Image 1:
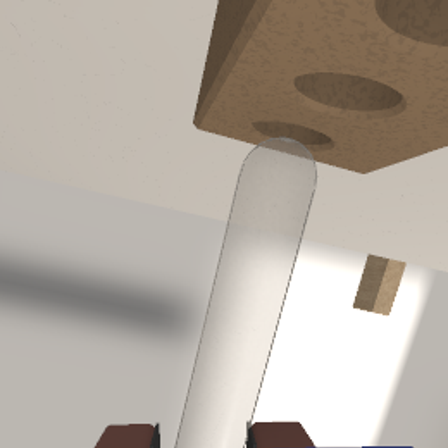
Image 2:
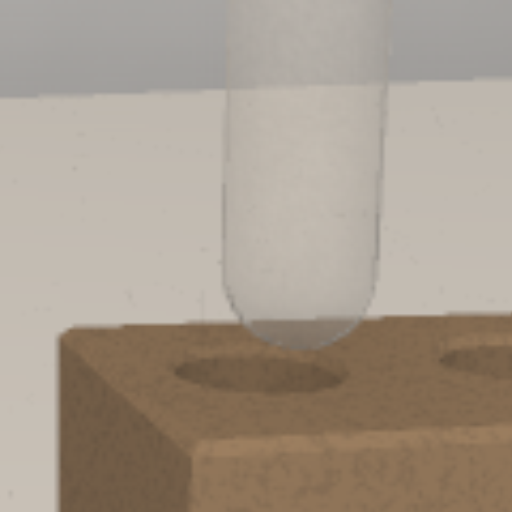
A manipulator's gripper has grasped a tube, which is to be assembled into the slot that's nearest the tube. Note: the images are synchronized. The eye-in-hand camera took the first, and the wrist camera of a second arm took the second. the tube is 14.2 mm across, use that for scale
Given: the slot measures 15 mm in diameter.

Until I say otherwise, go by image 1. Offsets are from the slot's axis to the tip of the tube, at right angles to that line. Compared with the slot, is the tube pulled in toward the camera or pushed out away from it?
Pulled in
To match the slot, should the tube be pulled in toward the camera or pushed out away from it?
Pushed out
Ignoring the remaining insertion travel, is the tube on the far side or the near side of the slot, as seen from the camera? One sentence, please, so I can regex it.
It is on the near side.
